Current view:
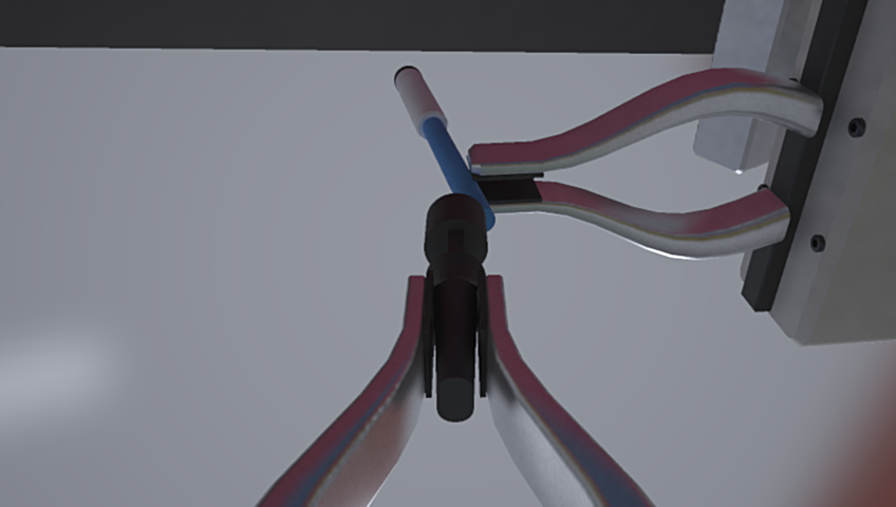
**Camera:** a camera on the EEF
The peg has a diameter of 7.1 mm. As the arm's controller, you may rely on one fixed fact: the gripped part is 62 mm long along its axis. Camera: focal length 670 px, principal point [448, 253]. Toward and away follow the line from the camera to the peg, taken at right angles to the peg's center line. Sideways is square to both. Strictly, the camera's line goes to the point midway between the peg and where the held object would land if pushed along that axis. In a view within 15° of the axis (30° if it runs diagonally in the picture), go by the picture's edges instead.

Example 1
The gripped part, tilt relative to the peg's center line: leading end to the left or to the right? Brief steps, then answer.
Leading end at [456, 219]
50 mm back along its center line: [455, 351]
If it were straight, that would be at [519, 357]
The difference has a component of 53.7 px to the left
At about 5.75 px/mm, that's 53.7 / 5.75 = 9.3 mm
Its tail end leans asin(9.3 / 50) = 11° that way, so its leading end points to the right
Final answer: Right

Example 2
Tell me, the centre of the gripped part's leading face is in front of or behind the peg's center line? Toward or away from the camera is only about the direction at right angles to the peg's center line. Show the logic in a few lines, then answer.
Leading end at [456, 219], peg at [481, 221]
Gap along the axis ≈ 2.9 mm
Pushed straight on, it lands at [453, 213]
Its miss has a component of 19.4 px toward the viewer
Scale that way ≈ 3.49 px/mm
Offset = 19.4 / 3.49 = 5.6 mm
Final answer: In front

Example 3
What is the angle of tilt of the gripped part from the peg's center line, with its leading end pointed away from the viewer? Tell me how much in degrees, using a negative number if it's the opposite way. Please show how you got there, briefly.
Leading end at [456, 219]
50 mm back along its center line: [455, 351]
If it were straight, that would be at [519, 357]
The difference has a component of 27.3 px toward the viewer
At about 4.24 px/mm, that's 27.3 / 4.24 = 6.4 mm
Its tail end leans asin(6.4 / 50) = 7° that way, so its leading end points away from the viewer
Final answer: 7
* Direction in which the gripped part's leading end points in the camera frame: [0.01, -0.50, 0.87]
